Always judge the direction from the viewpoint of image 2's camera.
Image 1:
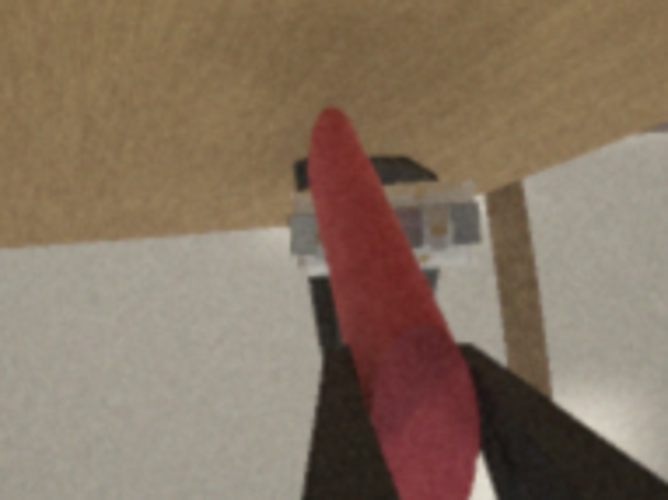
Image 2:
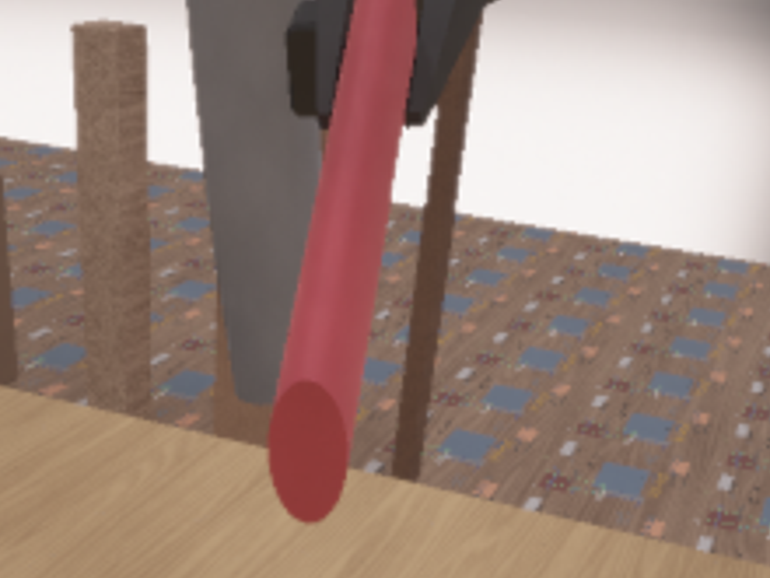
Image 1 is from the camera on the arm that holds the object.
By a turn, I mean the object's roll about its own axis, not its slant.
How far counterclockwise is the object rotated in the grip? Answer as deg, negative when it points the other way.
-6
